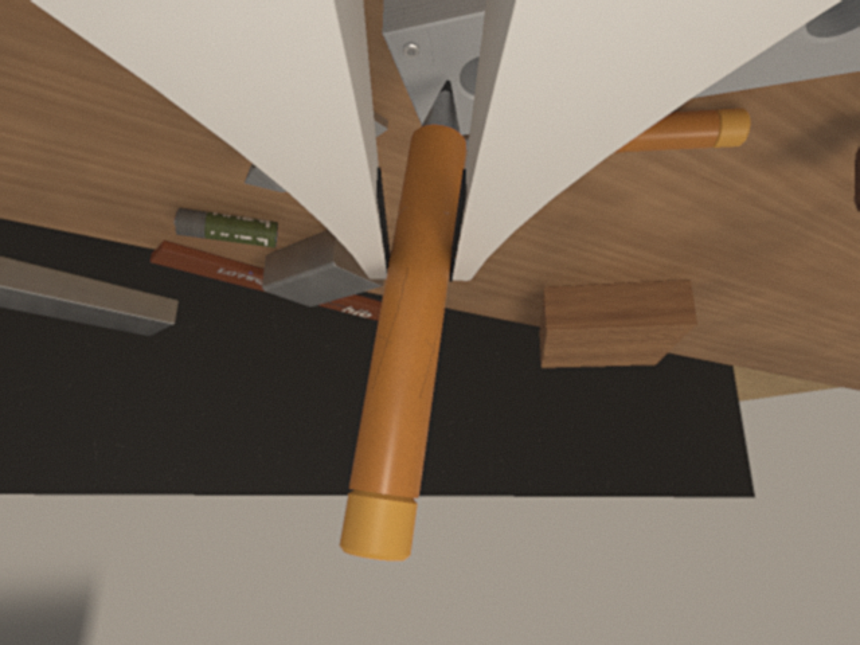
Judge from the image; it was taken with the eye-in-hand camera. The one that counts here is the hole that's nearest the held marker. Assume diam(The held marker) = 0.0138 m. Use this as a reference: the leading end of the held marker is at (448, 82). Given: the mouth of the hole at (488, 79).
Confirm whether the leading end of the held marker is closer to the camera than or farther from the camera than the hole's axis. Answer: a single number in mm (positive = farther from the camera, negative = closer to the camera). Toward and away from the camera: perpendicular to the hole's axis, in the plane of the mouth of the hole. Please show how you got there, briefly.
Leading end at (448, 82), hole at (488, 79)
Gap along the axis ≈ 2.0 mm
Pushed straight in, it lands at (448, 75)
Its miss has a component of 6.0 px closer to the camera
Scale that way ≈ 2.86 px/mm
Offset = 6.0 / 2.86 = 2.1 mm
=> -2.1

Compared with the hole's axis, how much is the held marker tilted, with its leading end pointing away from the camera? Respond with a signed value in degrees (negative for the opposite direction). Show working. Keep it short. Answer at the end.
If it were straight, the held marker would be seen about 48° from end-on
It's seen about 47° from end-on
Its back end leans 48 - 47 = 1° closer to the camera, so its leading end points farther from the camera
=> 1

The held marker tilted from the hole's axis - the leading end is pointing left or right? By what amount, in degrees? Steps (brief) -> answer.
Leading end at (448, 82)
50 mm back along its center line: (420, 257)
If it were straight, that would be at (448, 260)
The difference has a component of 27.2 px left
At about 4.37 px/mm, that's 27.2 / 4.37 = 6.2 mm
Its back end leans asin(6.2 / 50) = 7° that way, so its leading end points right
=> right, 7°

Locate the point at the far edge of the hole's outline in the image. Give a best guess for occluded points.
(487, 99)

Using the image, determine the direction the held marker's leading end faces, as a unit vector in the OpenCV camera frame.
[0.14, -0.94, 0.31]
